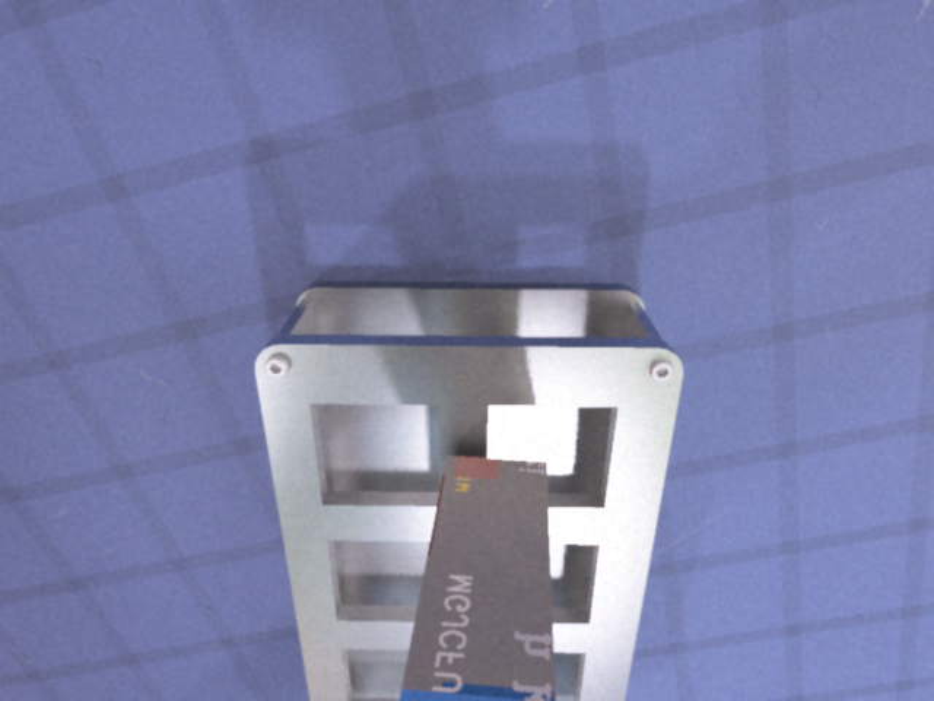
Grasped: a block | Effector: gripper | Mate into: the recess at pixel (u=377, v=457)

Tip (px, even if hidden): (495, 495)
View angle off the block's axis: 41.5°
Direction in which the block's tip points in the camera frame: [0.09, -0.47, 0.88]
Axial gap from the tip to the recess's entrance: 3 mm
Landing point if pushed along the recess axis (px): (494, 487)
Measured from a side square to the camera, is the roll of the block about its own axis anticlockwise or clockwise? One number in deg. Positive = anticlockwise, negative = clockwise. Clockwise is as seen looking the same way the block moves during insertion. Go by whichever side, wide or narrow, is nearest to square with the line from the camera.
1.9
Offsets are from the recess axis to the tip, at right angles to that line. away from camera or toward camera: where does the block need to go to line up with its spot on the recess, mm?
toward camera, 6 mm
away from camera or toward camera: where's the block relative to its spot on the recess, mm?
away from camera, 6 mm
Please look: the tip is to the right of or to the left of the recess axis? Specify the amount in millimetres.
Right, 31 mm
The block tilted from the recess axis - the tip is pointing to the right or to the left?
Right
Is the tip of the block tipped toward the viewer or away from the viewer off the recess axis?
Toward
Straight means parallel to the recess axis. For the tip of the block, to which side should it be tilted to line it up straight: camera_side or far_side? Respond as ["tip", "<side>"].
["tip", "far_side"]
